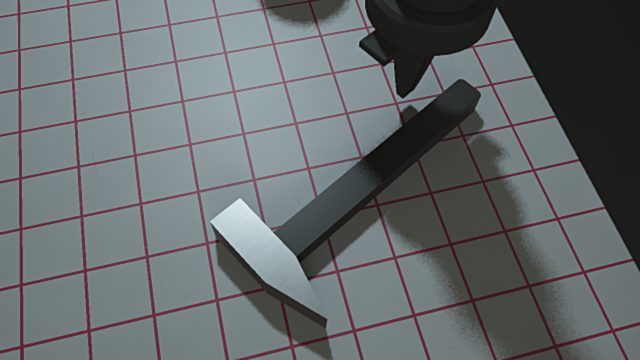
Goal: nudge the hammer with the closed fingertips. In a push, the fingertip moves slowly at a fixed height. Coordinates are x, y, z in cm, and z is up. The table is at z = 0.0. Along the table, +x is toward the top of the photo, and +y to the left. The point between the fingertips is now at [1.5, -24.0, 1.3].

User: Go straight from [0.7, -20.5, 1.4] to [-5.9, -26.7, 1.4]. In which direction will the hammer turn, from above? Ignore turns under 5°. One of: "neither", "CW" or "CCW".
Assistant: CW
